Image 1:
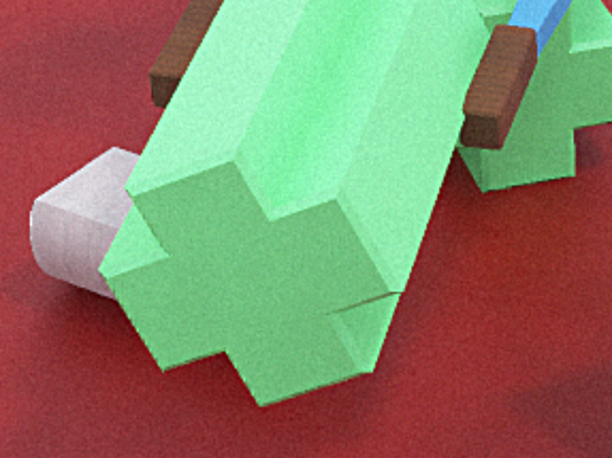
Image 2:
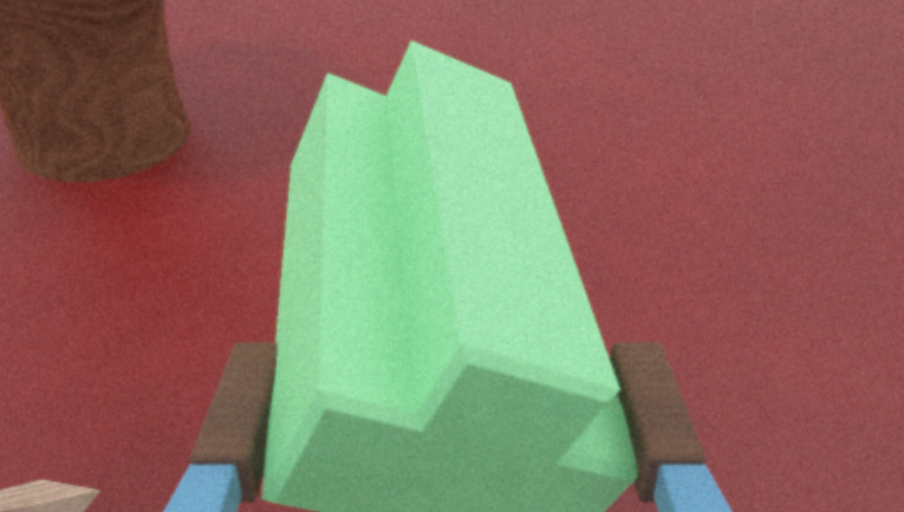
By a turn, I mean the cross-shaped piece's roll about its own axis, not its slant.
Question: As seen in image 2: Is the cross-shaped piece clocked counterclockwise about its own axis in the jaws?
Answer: no
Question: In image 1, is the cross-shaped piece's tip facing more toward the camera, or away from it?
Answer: toward
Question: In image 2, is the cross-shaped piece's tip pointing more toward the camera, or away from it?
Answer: away
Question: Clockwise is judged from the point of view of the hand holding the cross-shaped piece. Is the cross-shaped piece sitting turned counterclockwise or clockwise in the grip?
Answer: clockwise
